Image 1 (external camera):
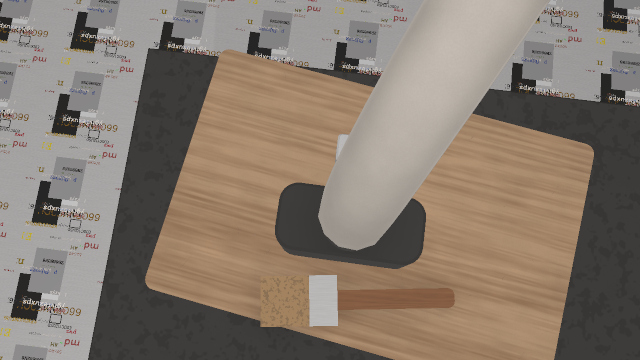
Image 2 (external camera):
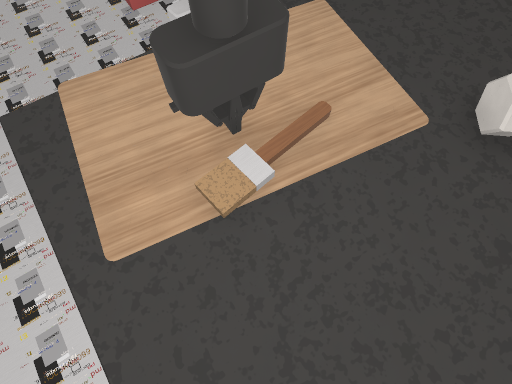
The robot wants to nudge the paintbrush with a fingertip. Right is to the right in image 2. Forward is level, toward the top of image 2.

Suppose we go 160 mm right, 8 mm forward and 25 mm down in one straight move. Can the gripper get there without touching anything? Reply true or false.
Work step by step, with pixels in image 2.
Path of the gripper's tip: (232, 126) to (364, 132)
Height above the table: 6 mm to -19 mm
After 37 mm, a finger hits the table at (262, 119).
Answer: false
